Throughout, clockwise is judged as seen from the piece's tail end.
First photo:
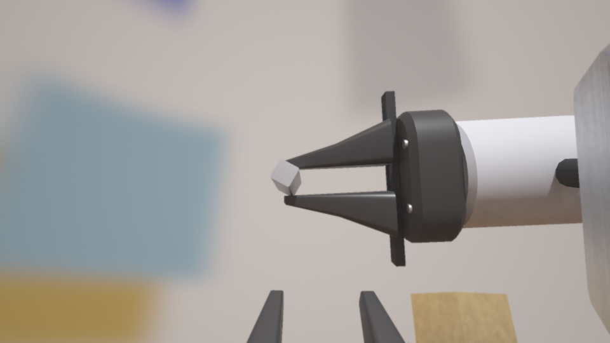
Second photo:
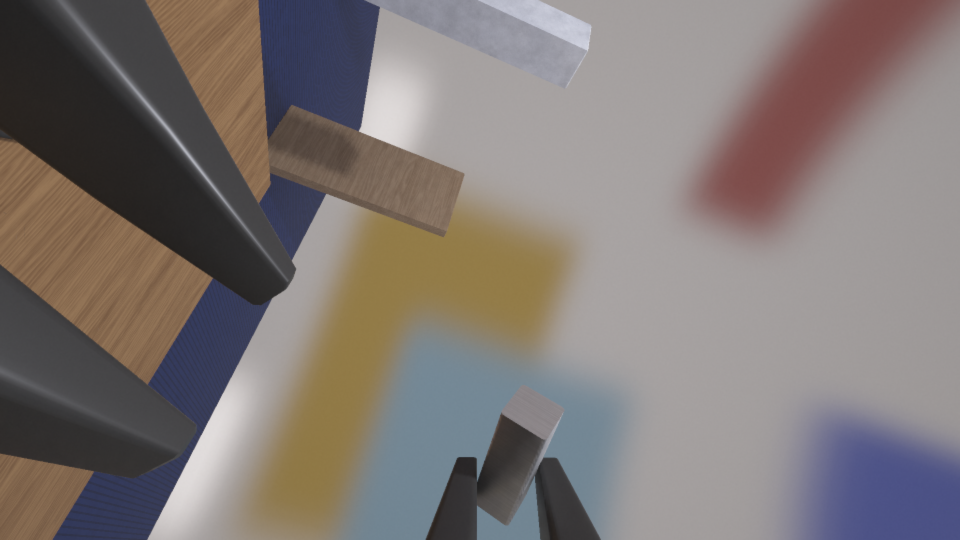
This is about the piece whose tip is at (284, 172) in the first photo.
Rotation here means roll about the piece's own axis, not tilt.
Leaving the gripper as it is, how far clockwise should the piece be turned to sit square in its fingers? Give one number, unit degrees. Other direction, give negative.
31
